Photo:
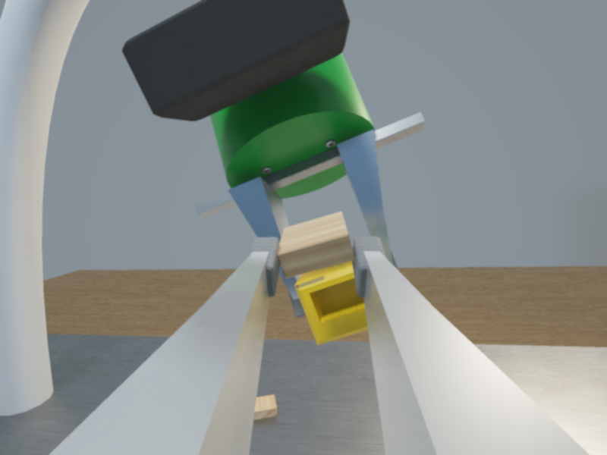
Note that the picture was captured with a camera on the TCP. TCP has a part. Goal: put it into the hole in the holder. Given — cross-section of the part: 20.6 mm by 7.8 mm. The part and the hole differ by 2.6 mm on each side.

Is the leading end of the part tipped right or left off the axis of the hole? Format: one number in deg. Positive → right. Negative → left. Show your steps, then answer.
Leading end at (315, 229)
20 mm back along its center line: (315, 252)
If it were straight, that would be at (308, 236)
The difference has a component of 7.4 px right
At about 3.47 px/mm, that's 7.4 / 3.47 = 2.1 mm
Its rear end leans asin(2.1 / 20) = 6° that way, so its leading end points left
Final answer: -6
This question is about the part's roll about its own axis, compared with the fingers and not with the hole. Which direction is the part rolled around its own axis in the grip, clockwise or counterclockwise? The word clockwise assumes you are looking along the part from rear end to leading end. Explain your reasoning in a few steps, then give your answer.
Across its leading end, its midline runs from (287, 238) to (344, 221)
Square in the fingers, that would run from (286, 230) to (345, 229)
So it's rolled about 17° counterclockwise
Final answer: counterclockwise
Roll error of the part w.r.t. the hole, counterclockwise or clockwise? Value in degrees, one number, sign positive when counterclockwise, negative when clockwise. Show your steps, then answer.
Across its leading end, its midline runs from (287, 238) to (344, 221)
Matched to the hole, that would run from (288, 240) to (343, 219)
So it's rolled about 5° clockwise
Final answer: -5
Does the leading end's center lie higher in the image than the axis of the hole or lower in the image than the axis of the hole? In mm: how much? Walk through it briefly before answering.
Leading end at (315, 229), hole at (344, 298)
Gap along the axis ≈ 15.7 mm
Pushed straight in, it lands at (320, 226)
Its miss has a component of 71.0 px up in the image
Scale that way ≈ 2.48 px/mm
Offset = 71.0 / 2.48 = 28.6 mm
Final answer: higher, 28.6 mm
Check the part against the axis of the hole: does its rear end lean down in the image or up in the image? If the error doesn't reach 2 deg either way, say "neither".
down
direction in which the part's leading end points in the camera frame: [0.03, -0.32, 0.95]
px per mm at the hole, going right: 2.5
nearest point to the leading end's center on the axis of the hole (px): (344, 311)
